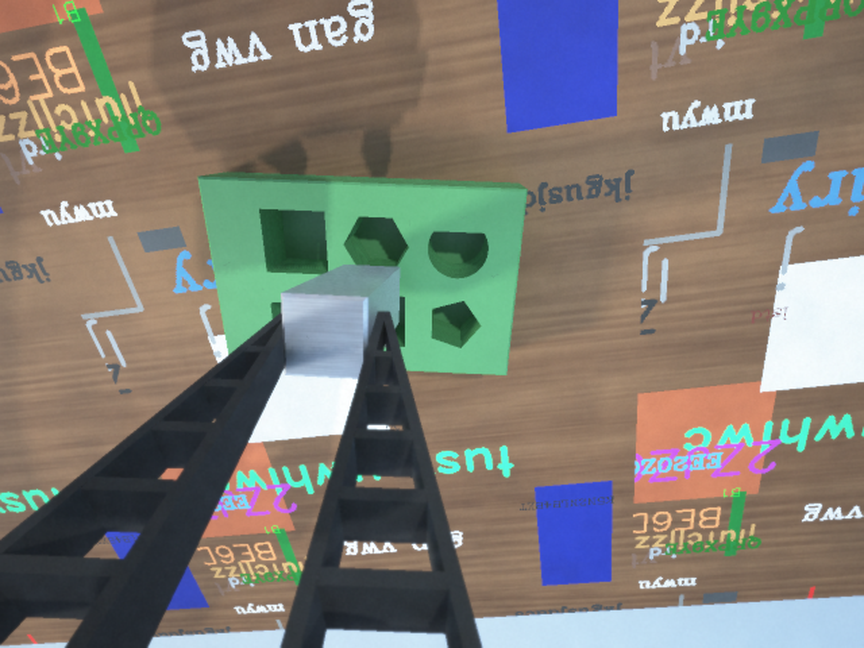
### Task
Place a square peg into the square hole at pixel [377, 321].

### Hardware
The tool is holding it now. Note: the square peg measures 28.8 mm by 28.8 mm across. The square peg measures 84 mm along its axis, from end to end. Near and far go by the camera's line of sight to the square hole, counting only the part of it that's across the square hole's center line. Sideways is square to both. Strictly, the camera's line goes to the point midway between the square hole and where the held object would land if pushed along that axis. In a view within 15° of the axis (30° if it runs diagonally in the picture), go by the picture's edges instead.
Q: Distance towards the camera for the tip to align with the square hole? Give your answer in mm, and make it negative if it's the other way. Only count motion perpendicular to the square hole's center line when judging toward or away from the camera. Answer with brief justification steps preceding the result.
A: Tip at (372, 293), square hole at (377, 321)
Gap along the axis ≈ 11.1 mm
Pushed straight in, it lands at (375, 286)
Its miss has a component of 31.3 px nearer to the camera
Scale that way ≈ 1.66 px/mm
Offset = 31.3 / 1.66 = 18.9 mm
Answer: -18.9
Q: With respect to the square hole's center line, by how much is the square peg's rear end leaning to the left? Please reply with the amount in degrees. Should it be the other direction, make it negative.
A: 5
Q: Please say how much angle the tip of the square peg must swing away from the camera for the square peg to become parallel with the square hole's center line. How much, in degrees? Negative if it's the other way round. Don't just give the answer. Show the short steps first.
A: Tip at (372, 293)
50 mm back along its center line: (349, 314)
If it were straight, that would be at (351, 333)
The difference has a component of 15.2 px nearer to the camera
At about 2.17 px/mm, that's 15.2 / 2.17 = 7.0 mm
Its rear end leans asin(7.0 / 50) = 8° that way, so its tip points further from the camera
Answer: -8
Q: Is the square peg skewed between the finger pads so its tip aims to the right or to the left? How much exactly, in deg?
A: right, 2°
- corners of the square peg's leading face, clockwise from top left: (347, 266), (398, 268), (397, 318), (347, 316)
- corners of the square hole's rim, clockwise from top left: (349, 294), (405, 296), (404, 347), (351, 344)
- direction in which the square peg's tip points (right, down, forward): [0.05, -0.23, 0.97]
